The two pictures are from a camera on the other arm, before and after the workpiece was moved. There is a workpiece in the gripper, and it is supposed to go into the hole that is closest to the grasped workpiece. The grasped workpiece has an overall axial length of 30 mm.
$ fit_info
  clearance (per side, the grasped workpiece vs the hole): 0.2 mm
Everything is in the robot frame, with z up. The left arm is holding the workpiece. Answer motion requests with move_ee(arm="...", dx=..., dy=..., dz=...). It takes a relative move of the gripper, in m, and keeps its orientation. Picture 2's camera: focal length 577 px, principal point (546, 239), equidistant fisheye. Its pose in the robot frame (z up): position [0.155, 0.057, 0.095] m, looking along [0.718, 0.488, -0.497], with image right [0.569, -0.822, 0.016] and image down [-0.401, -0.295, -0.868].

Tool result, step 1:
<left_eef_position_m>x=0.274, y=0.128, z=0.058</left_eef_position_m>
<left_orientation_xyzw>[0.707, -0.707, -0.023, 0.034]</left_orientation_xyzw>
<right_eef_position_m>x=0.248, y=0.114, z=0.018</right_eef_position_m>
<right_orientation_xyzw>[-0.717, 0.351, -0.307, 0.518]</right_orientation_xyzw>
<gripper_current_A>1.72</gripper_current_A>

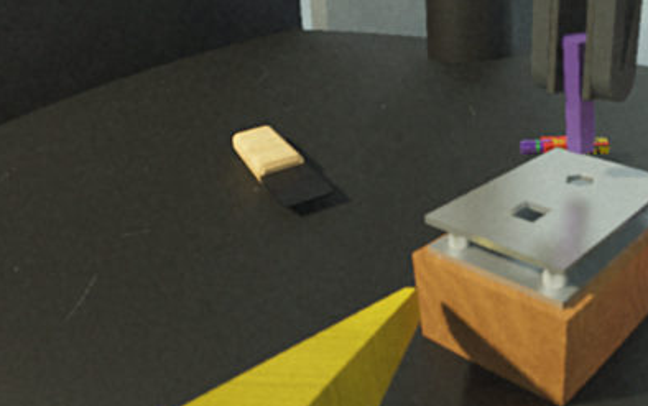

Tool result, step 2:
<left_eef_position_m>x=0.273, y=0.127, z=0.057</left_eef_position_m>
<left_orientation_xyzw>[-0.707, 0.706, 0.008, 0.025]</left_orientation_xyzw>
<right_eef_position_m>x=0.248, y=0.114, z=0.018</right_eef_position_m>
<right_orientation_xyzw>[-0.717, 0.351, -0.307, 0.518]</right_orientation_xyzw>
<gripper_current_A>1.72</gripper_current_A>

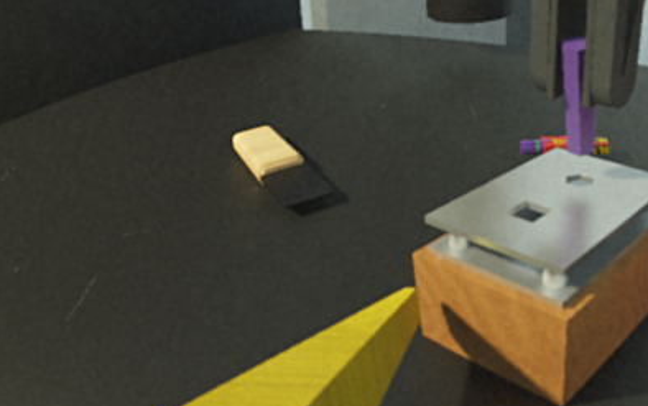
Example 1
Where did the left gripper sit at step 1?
x=0.274, y=0.128, z=0.058

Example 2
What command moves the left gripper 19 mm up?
move_ee(arm="left", dx=0.000, dy=0.000, dz=0.019)
